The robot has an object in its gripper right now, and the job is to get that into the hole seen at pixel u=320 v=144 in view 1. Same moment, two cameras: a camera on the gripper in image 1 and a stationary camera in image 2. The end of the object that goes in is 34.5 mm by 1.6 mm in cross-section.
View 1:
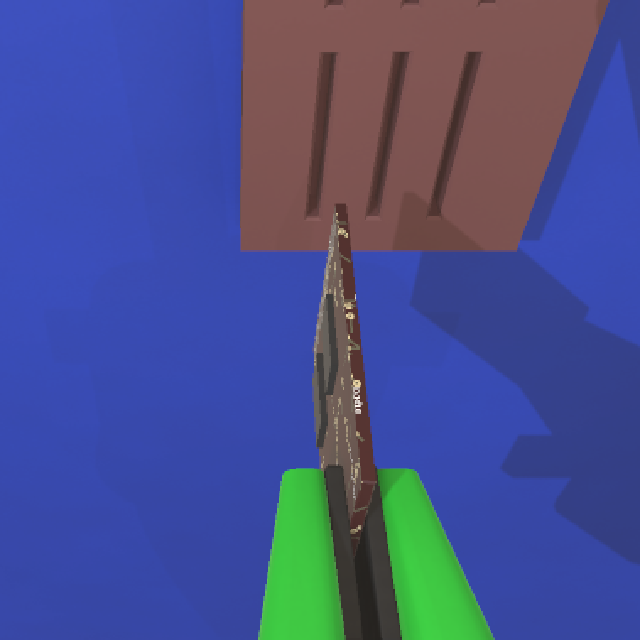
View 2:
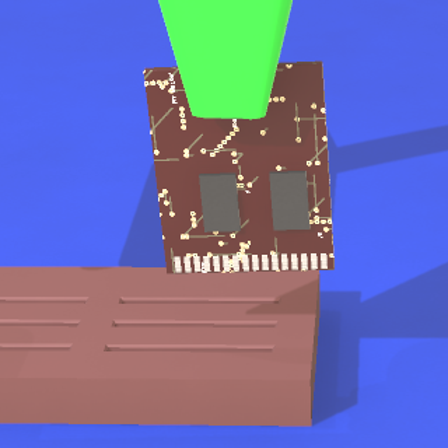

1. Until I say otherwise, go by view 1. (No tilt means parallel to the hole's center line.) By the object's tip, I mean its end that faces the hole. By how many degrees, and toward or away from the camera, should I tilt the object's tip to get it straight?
3 degrees, toward the camera.

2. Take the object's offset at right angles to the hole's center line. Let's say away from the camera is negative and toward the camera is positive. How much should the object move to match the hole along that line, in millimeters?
+13.4 mm

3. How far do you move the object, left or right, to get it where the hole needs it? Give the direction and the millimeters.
1.3 mm right
